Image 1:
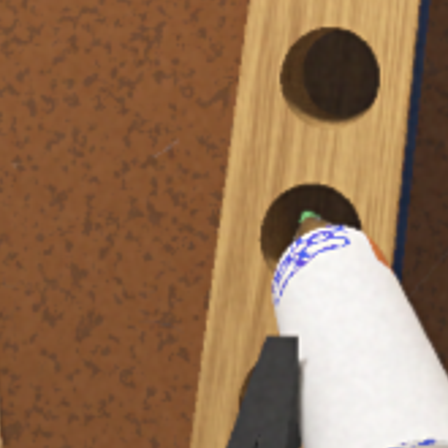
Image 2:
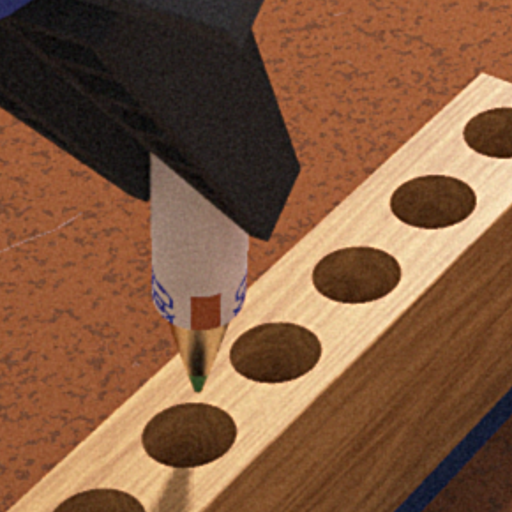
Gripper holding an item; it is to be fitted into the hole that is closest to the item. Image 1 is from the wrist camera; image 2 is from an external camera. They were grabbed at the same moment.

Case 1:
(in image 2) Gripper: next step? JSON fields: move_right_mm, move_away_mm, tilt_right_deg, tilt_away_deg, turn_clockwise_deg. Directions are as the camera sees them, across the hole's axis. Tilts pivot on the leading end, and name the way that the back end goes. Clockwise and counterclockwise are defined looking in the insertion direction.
{"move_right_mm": -3.0, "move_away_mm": -4.1, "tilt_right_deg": -5, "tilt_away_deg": 15, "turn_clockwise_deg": 0}
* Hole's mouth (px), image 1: (311, 236)
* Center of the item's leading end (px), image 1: (307, 216)
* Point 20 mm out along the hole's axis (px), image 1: (299, 257)
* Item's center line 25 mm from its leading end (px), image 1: (324, 264)
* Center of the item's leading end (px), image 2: (197, 389)
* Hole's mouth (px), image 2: (189, 434)
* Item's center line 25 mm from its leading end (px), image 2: (198, 319)
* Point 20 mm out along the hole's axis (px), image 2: (179, 363)
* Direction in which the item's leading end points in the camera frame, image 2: [-0.10, 0.56, 0.83]
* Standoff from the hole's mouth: 8.5 mm
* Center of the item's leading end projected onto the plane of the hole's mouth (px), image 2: (202, 419)
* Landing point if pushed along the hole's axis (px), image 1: (311, 209)
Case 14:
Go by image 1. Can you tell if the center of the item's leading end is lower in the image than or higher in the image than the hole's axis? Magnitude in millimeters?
5.1 mm higher
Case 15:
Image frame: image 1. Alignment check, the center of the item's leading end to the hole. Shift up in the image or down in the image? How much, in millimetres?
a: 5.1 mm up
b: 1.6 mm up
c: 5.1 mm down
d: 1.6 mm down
c
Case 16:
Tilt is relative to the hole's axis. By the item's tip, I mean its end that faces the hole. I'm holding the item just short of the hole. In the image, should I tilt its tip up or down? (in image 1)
Down
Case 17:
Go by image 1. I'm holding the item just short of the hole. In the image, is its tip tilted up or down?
Up
